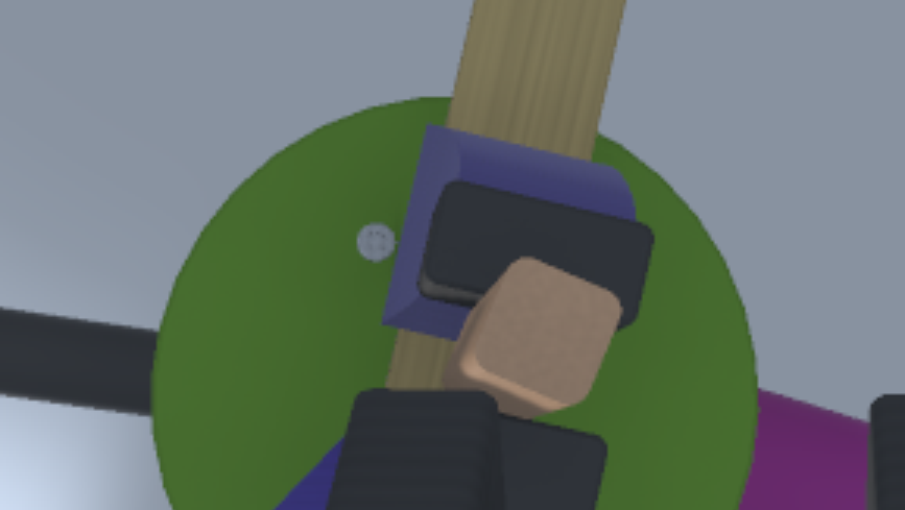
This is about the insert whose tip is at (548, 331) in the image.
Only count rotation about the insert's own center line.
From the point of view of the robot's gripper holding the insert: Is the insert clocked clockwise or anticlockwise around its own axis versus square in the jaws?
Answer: anticlockwise

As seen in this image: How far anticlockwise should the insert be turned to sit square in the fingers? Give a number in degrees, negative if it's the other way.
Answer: 10
